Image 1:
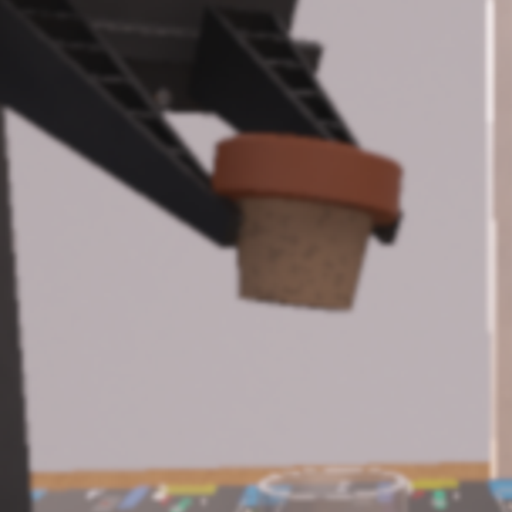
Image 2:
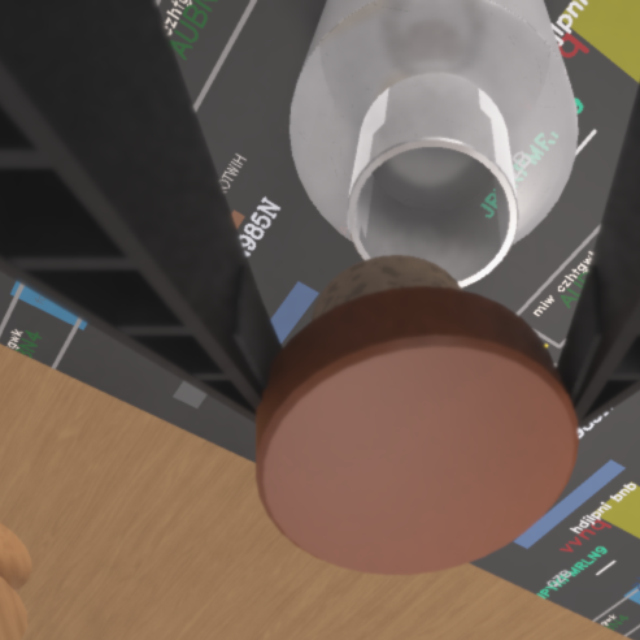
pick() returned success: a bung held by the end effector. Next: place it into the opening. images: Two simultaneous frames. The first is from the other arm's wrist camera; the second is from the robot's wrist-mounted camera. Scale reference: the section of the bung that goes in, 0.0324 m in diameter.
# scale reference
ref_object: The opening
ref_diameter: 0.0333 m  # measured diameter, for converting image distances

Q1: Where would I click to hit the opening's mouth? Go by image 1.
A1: (332, 482)
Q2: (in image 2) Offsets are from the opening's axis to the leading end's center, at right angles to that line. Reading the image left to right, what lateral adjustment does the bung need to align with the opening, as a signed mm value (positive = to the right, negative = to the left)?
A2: +6.9 mm
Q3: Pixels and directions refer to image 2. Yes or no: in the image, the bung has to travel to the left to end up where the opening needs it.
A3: No
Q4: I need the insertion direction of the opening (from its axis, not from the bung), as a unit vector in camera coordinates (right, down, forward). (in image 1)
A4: [0.01, 0.99, 0.16]
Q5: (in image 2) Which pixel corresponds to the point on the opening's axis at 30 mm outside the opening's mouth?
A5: (431, 298)
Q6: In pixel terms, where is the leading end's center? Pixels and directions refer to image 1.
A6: (295, 305)
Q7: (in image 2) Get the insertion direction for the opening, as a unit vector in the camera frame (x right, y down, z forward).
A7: [0.00, -0.64, 0.77]
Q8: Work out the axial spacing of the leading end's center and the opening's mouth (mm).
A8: 43.9 mm
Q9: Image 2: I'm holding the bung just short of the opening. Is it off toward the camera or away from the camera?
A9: It's off toward the camera.
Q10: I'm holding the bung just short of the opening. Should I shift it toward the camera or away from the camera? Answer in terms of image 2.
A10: I should shift it away from the camera.
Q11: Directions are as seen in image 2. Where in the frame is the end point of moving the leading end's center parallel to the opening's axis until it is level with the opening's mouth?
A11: (400, 204)
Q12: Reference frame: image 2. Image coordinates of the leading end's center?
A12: (391, 324)
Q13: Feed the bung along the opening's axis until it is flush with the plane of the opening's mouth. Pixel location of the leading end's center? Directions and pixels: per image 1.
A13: (301, 483)
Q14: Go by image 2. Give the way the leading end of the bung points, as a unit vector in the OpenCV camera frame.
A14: [-0.16, -0.62, 0.76]
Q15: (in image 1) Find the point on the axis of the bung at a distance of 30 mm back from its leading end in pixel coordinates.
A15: (307, 181)
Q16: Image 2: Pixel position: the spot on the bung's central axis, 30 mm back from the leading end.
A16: (416, 442)
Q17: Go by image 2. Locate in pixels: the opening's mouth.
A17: (432, 220)
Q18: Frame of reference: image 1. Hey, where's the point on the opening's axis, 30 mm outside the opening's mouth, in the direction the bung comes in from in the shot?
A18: (329, 361)
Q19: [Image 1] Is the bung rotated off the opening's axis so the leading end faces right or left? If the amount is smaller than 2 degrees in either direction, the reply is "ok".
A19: left
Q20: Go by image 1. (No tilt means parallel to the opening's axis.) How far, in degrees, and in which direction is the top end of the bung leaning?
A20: 7.6° to the right
